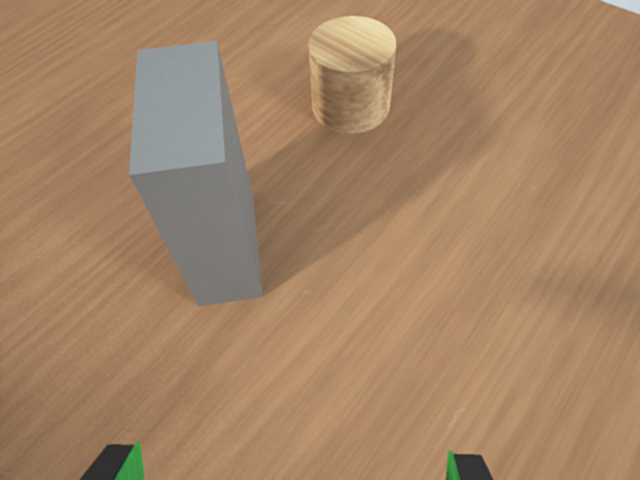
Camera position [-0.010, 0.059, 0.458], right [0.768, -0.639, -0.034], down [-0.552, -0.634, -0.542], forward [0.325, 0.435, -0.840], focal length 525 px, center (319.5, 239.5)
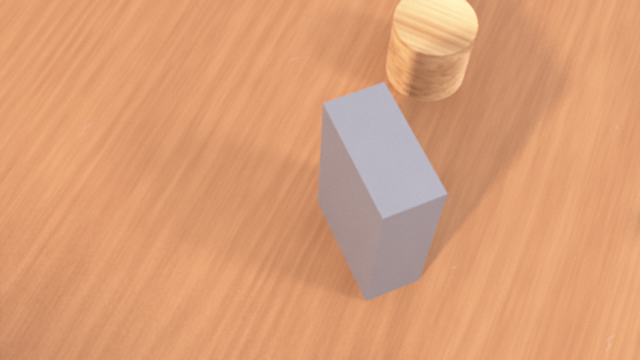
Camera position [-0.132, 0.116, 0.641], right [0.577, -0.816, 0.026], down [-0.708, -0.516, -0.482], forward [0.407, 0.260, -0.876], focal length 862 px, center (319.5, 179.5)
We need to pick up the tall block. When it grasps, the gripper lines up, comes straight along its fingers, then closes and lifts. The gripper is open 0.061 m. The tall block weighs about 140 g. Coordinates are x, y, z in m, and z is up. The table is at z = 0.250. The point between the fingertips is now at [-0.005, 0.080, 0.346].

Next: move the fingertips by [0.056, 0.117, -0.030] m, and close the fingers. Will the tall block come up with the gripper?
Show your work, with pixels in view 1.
Open fingertips: [145, 124] and [304, 124]
Their height above the table: 0.066 m
Way in: clear.
The fingers overlap it by 0.042 m from their tips.
Width at the pads: 0.033 m
Once gripped, the pads press on it head-on.
Weight: about 140 g
Center of mass: [206, 186]
The pads can hold that.
Answer: Yes
